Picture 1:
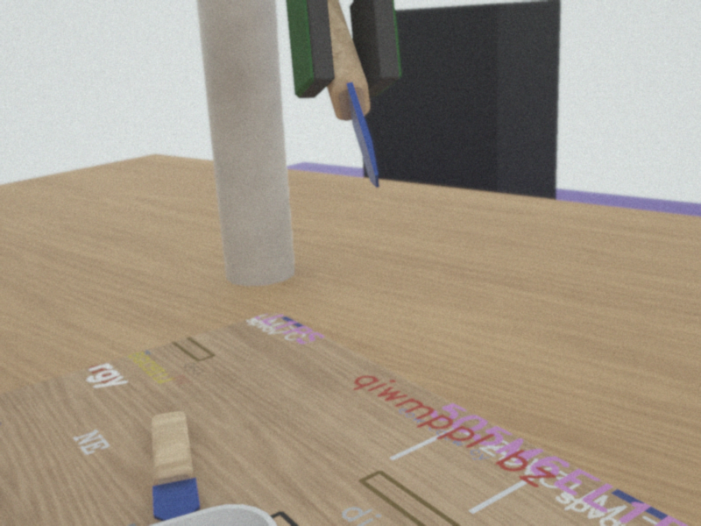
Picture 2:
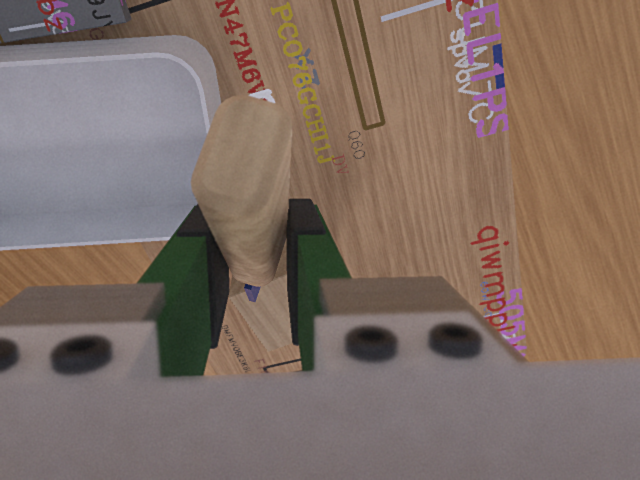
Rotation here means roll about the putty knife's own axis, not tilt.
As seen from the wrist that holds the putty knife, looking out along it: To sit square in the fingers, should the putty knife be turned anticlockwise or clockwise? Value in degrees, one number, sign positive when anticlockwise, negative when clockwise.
18
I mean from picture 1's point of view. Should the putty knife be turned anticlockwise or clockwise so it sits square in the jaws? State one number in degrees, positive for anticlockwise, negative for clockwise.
-18
